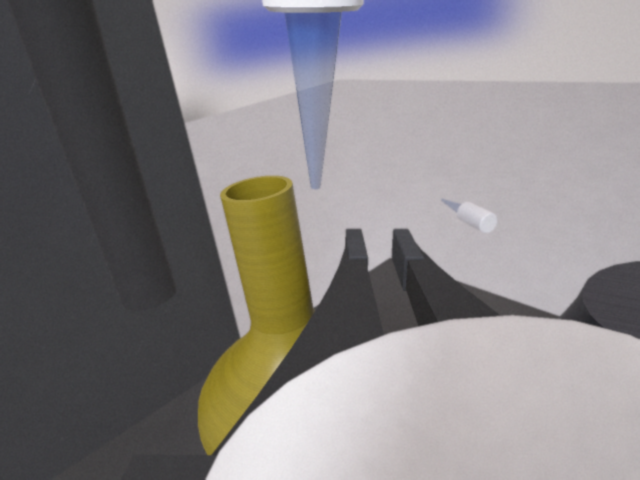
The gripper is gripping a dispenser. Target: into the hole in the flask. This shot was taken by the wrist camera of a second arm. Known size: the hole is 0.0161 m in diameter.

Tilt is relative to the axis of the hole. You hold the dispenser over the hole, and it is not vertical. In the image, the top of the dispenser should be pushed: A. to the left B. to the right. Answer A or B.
A

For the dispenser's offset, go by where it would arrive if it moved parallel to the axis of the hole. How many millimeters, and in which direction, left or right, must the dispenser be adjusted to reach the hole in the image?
14.7 mm, left

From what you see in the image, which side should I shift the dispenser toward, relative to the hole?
The left

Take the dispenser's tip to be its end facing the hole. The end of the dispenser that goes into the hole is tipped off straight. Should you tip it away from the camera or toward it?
toward

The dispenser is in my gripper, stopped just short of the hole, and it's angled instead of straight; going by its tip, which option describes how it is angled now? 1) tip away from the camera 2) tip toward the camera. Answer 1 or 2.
1

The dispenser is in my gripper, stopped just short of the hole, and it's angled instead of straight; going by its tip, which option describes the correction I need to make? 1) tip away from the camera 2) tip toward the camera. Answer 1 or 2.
2

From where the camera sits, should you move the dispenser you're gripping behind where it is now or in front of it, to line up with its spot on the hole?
Behind
